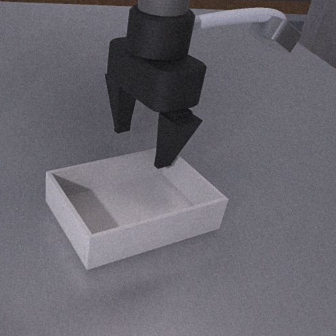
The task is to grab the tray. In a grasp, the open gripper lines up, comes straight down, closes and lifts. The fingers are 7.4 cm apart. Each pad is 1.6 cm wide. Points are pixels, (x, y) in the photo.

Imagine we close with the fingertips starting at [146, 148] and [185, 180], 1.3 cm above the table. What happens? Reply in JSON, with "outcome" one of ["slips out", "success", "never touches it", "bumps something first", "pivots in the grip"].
{"outcome": "bumps something first"}
